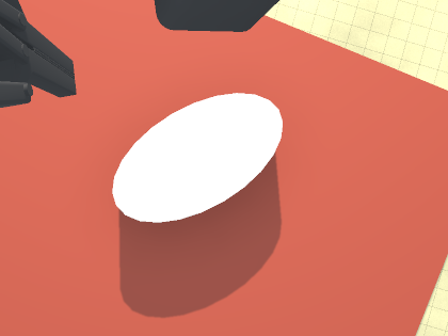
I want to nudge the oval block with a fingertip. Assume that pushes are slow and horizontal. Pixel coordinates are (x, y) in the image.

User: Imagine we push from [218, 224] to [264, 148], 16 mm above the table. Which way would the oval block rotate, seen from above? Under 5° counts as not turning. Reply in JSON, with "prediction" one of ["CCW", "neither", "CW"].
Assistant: {"prediction": "CCW"}
